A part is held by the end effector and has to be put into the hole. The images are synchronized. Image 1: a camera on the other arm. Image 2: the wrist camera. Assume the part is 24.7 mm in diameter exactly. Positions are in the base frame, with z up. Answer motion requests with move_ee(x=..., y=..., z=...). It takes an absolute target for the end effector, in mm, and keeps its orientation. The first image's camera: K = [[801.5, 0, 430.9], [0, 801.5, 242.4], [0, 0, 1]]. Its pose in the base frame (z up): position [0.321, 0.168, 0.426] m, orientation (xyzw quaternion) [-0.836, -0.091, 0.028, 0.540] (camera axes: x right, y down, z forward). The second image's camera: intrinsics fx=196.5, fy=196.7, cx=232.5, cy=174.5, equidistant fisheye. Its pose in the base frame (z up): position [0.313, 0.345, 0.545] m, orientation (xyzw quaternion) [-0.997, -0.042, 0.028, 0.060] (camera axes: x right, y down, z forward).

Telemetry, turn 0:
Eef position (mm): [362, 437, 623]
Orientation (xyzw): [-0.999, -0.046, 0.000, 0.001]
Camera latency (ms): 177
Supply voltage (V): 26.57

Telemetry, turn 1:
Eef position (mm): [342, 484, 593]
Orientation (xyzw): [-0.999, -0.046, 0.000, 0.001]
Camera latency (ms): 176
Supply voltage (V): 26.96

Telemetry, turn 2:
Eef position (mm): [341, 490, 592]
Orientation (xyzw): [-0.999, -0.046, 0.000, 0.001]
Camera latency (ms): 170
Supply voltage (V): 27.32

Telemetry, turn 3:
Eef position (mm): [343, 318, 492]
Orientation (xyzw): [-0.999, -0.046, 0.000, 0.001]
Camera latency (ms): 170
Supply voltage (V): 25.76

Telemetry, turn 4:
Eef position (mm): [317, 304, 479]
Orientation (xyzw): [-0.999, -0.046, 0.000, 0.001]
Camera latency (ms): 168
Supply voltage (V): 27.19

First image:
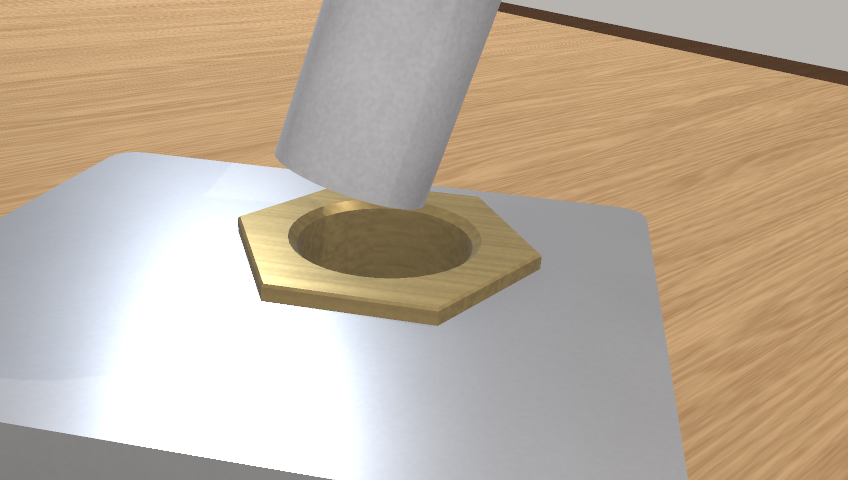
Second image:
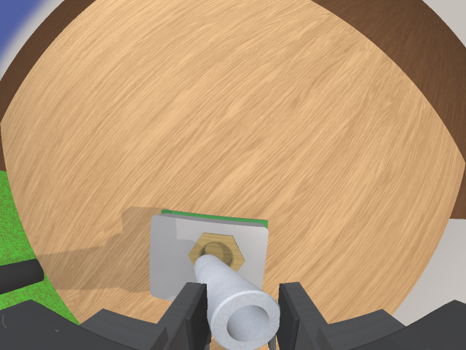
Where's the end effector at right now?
[317, 304, 479]

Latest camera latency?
168 ms

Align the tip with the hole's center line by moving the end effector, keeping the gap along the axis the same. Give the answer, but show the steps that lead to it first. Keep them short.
Now at [317, 304, 479]
Move by [4, 6, 0]
x: 317 + 4 = 321
y: 304 + 6 = 310
z: 479 + 0 = 479
Final answer: move_ee(x=321, y=310, z=479)

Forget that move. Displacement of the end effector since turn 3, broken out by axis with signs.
[-26, -14, -13]
